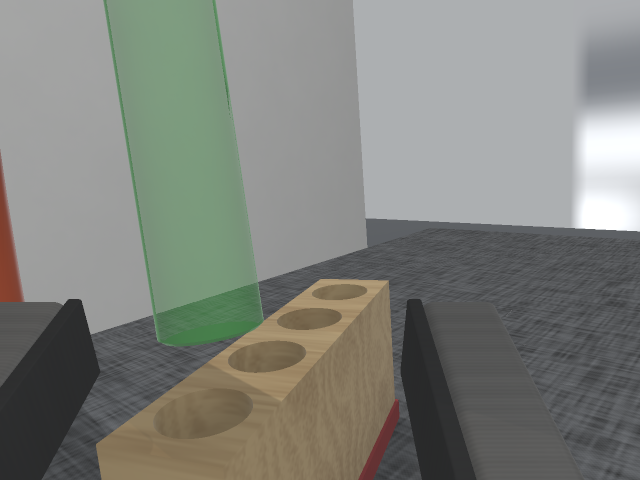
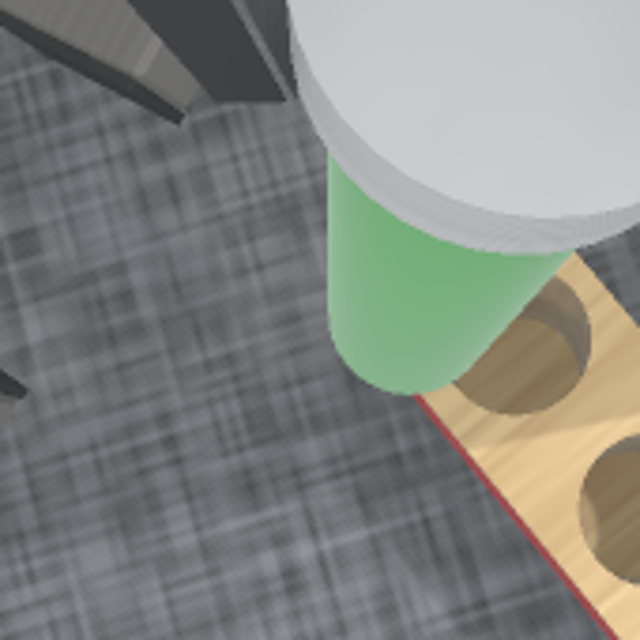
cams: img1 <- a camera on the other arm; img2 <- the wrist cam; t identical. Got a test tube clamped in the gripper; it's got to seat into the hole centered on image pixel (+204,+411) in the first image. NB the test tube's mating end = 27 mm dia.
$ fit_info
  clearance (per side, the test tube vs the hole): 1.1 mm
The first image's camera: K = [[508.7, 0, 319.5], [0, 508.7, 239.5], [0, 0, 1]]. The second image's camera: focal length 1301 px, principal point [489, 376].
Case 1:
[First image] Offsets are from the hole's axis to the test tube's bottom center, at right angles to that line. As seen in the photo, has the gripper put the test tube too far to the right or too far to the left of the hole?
It has put it too far to the right.
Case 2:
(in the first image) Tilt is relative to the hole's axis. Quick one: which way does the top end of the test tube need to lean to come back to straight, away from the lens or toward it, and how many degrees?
Toward the lens, 8.6°
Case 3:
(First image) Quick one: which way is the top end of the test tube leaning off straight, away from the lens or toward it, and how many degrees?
Away from the lens, 8.6°
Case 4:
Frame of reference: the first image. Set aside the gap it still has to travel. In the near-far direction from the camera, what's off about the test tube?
It's too near the camera.
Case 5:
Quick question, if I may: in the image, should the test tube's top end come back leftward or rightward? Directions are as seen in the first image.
It should come back 1.8° rightward.
